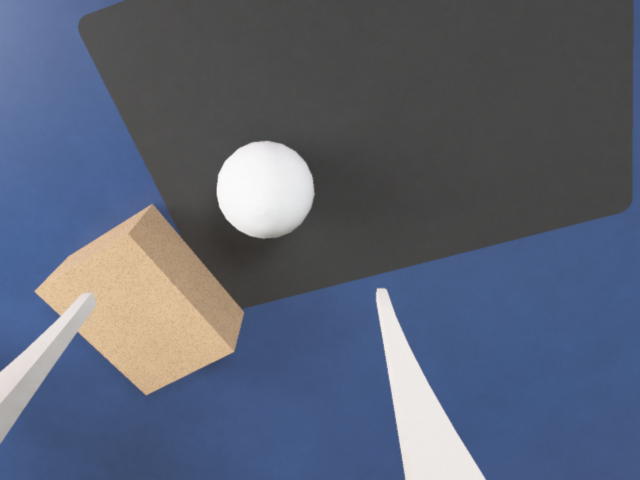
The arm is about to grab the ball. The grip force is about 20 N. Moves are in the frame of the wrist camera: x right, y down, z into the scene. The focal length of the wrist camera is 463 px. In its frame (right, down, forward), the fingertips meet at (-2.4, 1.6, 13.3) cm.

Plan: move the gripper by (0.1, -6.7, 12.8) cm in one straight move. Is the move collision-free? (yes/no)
yes

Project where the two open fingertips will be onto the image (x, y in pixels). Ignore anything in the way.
(206, 150) and (350, 147)

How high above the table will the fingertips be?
2.7 cm
